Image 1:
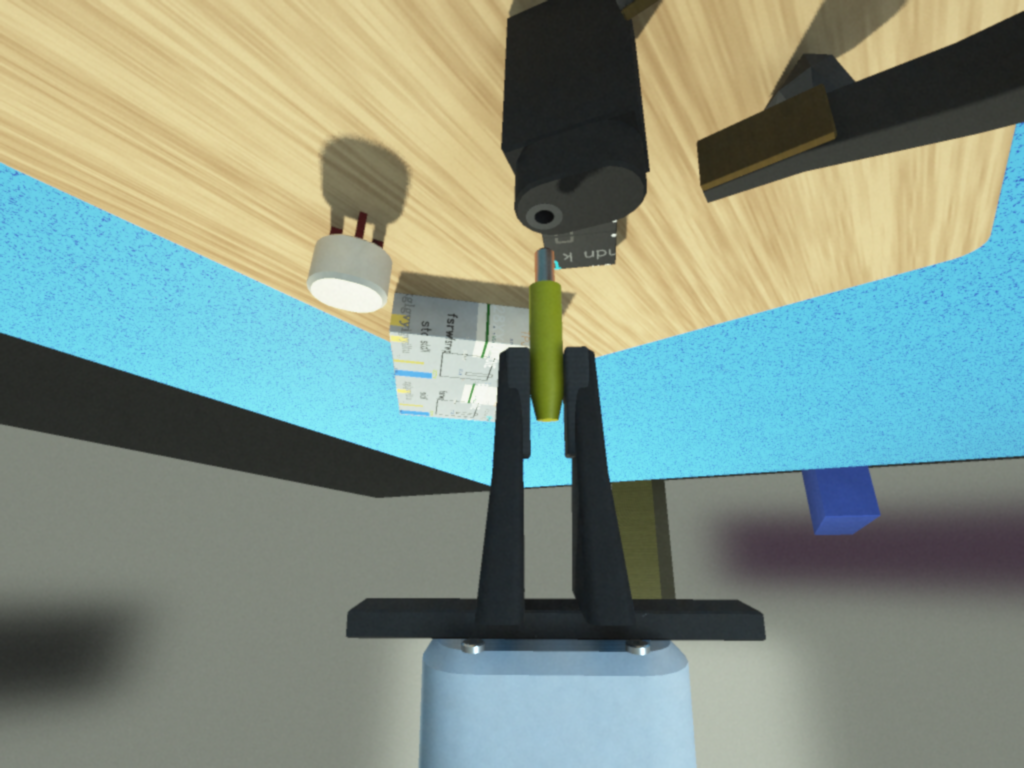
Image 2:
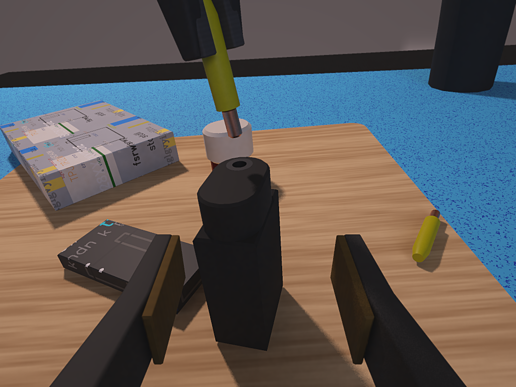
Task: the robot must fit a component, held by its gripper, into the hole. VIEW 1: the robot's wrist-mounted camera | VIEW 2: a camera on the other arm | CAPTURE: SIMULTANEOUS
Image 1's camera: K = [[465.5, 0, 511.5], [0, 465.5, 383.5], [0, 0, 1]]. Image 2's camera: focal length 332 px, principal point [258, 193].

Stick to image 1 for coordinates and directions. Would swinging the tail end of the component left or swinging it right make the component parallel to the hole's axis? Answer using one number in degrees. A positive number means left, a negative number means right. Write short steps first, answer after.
Tip at [544, 250]
30 mm back along its center line: [546, 353]
If it were straight, that would be at [544, 347]
The difference has a component of 2.1 px right
At about 3.84 px/mm, that's 2.1 / 3.84 = 0.5 mm
Its tail end leans asin(0.5 / 30) = 1° that way, so its tip points left
=> 1
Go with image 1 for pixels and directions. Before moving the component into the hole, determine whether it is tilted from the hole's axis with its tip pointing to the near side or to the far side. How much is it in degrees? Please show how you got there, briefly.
Tip at [544, 250]
30 mm back along its center line: [546, 353]
If it were straight, that would be at [544, 347]
The difference has a component of 8.2 px to the far side
At about 1.68 px/mm, that's 8.2 / 1.68 = 4.9 mm
Its tail end leans asin(4.9 / 30) = 9° that way, so its tip points to the near side
=> 9° to the near side
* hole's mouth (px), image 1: [544, 216]
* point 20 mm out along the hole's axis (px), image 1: [544, 275]
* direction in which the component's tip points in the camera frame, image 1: [0.00, -0.98, 0.22]
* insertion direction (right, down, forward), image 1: [0.03, -0.93, 0.37]
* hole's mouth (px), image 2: [239, 164]
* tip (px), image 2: [235, 136]
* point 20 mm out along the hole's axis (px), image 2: [233, 115]
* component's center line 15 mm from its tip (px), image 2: [225, 96]
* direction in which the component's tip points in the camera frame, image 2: [0.22, 0.87, 0.45]
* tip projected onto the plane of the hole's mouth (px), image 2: [239, 164]
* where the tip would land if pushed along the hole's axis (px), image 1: [544, 217]
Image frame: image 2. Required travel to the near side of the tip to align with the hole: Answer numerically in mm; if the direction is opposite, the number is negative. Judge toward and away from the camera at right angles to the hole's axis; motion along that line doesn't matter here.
0.1
